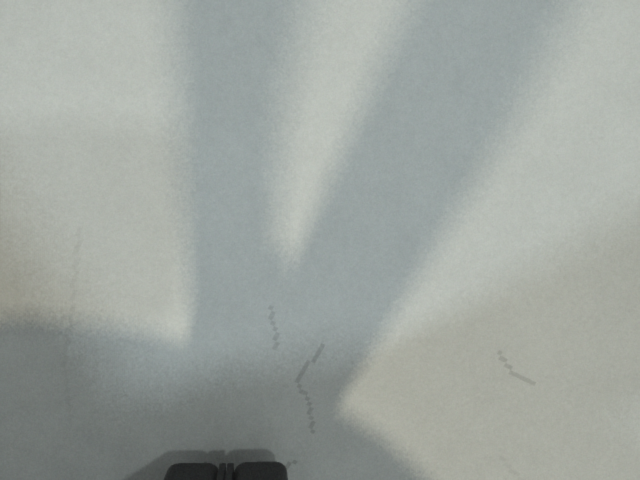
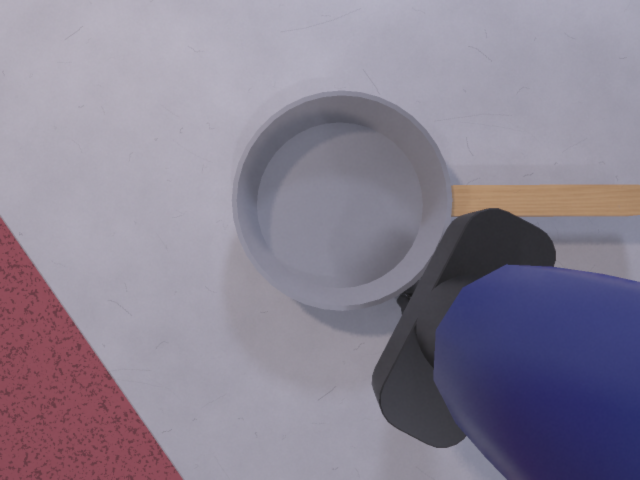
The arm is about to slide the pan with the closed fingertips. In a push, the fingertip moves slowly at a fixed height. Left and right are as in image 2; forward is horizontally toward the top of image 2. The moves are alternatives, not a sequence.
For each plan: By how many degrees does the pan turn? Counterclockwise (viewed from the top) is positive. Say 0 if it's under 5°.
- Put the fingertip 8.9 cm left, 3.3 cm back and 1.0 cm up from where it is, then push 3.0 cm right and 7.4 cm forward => 0
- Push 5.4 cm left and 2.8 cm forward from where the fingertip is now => -24
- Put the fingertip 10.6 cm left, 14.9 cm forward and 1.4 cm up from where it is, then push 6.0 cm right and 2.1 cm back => -23
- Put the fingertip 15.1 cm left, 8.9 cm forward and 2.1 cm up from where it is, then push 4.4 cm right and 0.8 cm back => 0
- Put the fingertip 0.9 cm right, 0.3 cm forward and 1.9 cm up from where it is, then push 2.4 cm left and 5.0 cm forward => 13
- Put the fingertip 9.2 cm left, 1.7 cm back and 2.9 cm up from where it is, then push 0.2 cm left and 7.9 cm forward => -28
